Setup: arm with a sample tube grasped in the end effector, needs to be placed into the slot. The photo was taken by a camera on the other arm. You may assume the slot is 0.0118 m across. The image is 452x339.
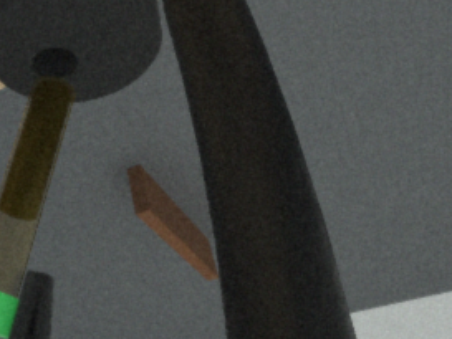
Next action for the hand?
Tilt the sample tube's back end 17° right and 4° towards the camera, pivoting on its tip. Then push it straight in.
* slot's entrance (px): [54, 65]
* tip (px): [54, 87]
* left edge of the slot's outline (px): [30, 66]
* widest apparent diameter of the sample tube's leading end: 39 px
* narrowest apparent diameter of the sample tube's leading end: 21 px
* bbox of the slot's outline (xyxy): [31, 49, 77, 79]
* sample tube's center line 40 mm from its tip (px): [9, 239]
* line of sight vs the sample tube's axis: 59°
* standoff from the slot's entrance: 7.0 mm
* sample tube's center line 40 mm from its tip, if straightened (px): [60, 241]
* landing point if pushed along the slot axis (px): [53, 64]
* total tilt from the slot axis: 17°
